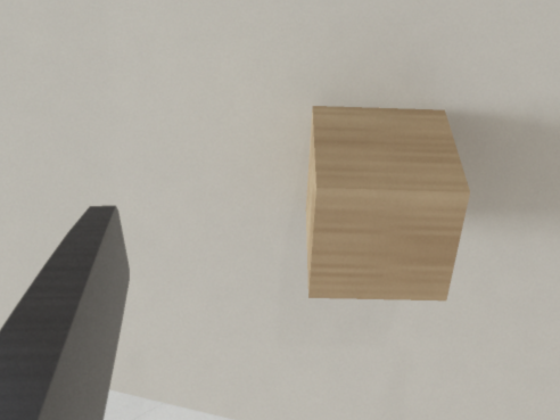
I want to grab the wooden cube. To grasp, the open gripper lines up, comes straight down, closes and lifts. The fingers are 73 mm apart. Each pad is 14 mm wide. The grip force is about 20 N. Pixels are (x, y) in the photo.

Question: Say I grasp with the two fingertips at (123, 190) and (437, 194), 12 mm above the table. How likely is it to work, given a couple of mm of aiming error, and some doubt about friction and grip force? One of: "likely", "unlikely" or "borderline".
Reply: borderline
